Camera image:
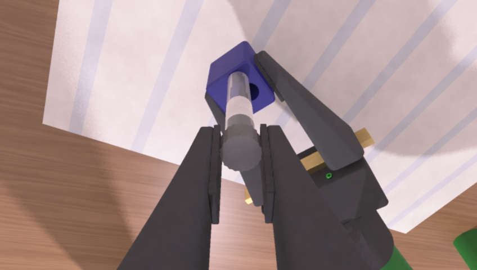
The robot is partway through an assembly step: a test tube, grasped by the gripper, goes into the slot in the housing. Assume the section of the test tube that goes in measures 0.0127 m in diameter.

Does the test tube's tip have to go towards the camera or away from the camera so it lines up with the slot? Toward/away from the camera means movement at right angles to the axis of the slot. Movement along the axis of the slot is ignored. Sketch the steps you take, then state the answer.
Tip at (238, 81), slot at (248, 92)
Gap along the axis ≈ 1.3 mm
Pushed straight in, it lands at (238, 80)
Its miss has a component of 12.6 px towards the camera
Scale that way ≈ 1.45 px/mm
Offset = 12.6 / 1.45 = 8.7 mm
Answer: Away
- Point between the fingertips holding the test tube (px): (240, 139)
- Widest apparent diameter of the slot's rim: 21 px
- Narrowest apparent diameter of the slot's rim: 19 px
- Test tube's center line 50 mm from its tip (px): (239, 115)
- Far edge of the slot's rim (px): (249, 101)
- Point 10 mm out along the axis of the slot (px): (249, 99)
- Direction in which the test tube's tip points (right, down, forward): [-0.02, -0.48, 0.88]
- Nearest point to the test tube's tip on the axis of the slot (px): (248, 93)
